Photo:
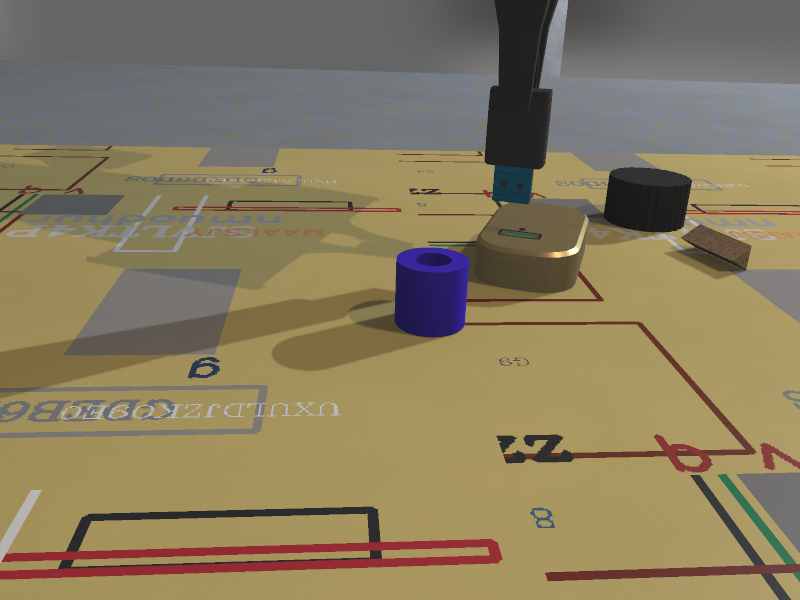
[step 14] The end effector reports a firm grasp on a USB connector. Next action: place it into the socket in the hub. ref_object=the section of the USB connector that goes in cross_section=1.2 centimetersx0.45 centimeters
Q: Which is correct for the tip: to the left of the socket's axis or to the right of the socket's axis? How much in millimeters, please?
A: left, 4 mm
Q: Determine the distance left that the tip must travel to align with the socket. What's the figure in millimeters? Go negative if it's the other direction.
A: -4
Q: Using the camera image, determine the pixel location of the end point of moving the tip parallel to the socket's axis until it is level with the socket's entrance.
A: (508, 231)
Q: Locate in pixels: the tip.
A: (511, 200)
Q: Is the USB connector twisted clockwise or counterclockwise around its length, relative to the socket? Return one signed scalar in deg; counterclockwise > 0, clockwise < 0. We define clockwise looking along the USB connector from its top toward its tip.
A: 0.0
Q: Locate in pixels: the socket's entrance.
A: (519, 234)
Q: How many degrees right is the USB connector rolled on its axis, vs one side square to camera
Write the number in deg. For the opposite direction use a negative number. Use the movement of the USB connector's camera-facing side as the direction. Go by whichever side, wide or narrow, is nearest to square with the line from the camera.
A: -8.6
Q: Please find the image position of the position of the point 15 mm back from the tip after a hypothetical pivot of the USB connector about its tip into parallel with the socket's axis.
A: (515, 155)
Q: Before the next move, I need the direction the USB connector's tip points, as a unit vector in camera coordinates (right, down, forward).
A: [-0.03, 0.92, 0.39]
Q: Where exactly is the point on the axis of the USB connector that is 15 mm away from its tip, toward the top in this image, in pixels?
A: (515, 155)
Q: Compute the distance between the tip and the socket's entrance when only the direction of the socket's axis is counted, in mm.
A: 11 mm
